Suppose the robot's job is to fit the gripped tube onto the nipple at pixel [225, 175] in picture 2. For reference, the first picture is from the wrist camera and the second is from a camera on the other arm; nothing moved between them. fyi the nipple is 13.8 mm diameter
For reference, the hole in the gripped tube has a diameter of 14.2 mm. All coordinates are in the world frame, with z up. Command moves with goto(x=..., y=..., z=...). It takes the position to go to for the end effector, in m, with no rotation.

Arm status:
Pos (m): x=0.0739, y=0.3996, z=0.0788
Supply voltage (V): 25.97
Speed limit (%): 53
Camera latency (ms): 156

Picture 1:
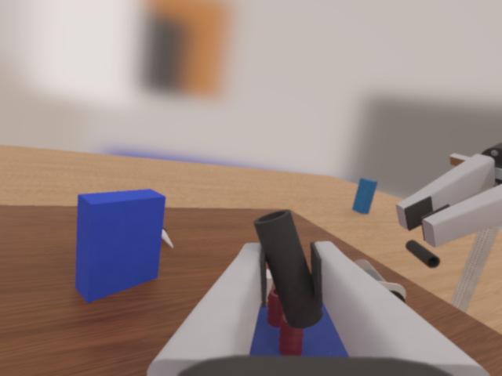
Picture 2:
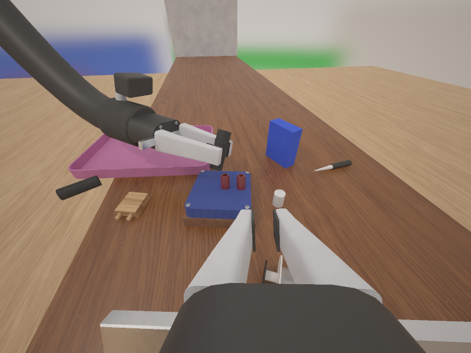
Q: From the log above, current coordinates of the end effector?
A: x=0.0739, y=0.3996, z=0.0788
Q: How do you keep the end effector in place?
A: goto(x=0.0739, y=0.3996, z=0.0788)
